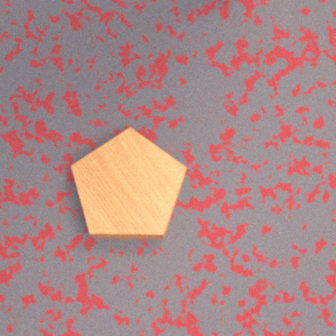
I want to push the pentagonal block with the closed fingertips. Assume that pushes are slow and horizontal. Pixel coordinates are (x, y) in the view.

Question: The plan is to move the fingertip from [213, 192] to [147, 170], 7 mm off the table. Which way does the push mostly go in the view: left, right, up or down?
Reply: left

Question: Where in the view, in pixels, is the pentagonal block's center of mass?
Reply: [129, 188]

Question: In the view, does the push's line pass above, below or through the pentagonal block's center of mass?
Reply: Above it

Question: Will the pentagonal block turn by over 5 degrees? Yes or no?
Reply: Yes
